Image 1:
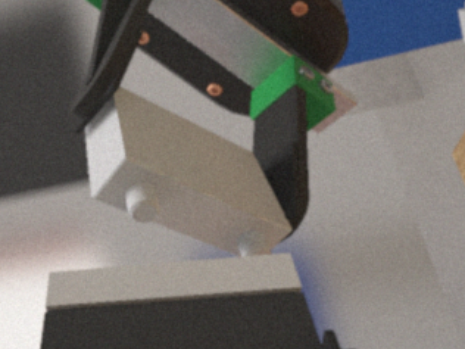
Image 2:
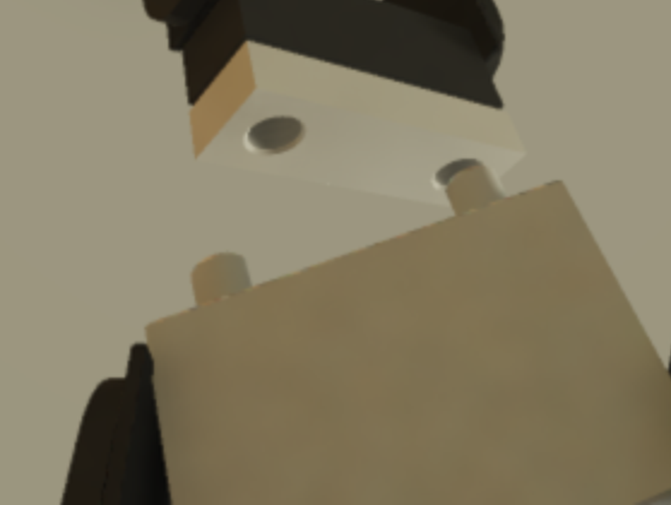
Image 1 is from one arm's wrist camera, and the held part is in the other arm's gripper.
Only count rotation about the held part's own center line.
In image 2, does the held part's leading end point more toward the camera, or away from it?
Away
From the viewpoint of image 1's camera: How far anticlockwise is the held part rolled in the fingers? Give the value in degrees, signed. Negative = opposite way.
2
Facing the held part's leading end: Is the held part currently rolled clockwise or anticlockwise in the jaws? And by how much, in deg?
Anticlockwise, 2°
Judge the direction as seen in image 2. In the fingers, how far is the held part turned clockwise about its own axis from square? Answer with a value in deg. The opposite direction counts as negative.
2
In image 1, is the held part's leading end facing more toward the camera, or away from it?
Toward
